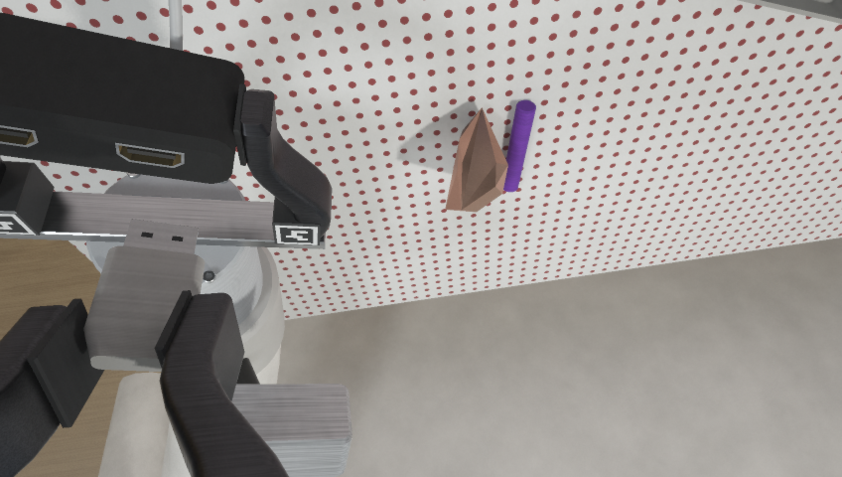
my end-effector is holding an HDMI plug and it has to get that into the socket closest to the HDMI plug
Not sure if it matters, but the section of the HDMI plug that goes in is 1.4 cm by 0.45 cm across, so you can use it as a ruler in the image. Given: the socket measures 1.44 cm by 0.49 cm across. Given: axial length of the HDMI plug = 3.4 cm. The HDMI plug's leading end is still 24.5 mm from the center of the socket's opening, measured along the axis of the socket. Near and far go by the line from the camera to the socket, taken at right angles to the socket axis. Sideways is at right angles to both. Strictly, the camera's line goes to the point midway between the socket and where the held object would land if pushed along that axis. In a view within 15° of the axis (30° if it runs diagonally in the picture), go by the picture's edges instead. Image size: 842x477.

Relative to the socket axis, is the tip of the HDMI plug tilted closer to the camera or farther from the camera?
farther
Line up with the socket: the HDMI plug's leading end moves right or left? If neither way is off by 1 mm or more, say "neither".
left
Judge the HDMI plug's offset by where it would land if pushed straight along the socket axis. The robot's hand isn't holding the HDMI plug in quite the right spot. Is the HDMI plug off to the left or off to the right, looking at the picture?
It's off to the right.
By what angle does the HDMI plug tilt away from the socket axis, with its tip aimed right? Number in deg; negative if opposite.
1
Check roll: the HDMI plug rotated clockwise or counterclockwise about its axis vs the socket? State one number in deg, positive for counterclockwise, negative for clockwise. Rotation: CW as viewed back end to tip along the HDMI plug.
-3
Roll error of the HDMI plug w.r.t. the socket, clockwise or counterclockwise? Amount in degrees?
clockwise, 3°
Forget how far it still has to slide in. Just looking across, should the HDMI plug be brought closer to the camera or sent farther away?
farther away
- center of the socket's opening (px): (151, 156)
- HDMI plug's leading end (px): (165, 228)
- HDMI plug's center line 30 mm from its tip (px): (138, 344)
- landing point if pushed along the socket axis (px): (182, 153)
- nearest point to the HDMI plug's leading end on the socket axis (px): (130, 232)
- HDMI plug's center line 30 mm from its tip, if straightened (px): (138, 349)
